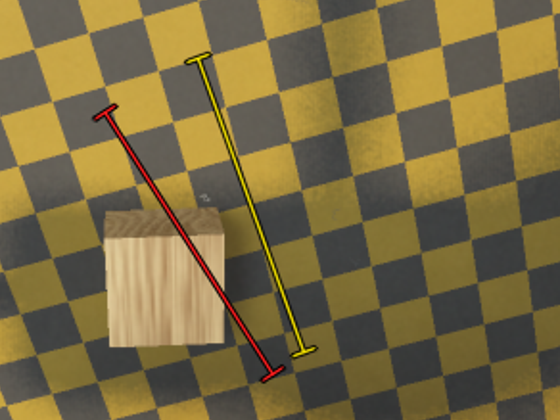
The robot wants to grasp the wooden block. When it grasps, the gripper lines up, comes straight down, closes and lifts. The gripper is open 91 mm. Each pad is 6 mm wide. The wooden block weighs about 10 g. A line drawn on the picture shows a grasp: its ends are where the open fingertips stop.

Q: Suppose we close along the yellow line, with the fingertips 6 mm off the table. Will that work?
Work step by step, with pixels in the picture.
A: Open fingertips: (198, 58) and (303, 352)
Way in: clear.
Between the pads: nothing. They close 6 mm to the side of it.
Answer: No
